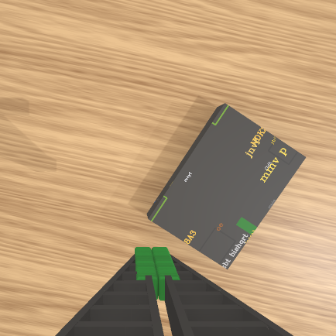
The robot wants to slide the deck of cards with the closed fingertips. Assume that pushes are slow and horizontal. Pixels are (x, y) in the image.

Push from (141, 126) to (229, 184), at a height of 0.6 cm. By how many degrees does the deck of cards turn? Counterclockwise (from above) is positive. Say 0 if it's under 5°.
-22
